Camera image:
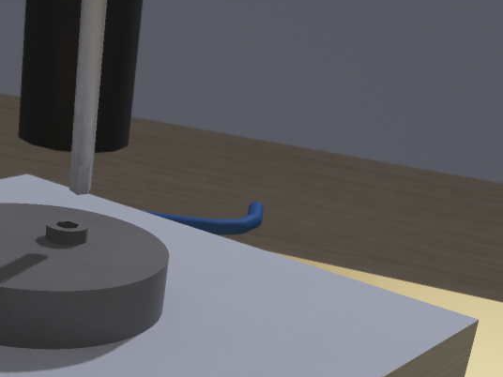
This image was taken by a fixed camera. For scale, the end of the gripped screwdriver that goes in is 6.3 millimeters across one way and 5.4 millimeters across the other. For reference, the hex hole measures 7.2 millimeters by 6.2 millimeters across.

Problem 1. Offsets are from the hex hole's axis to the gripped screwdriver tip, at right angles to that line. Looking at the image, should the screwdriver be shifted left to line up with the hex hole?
Yes

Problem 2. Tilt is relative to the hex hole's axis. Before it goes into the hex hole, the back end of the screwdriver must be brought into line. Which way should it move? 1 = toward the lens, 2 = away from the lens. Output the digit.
2

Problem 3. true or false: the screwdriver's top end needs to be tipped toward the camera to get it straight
false

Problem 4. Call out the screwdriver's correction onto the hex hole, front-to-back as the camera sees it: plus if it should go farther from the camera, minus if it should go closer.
+2.3 mm
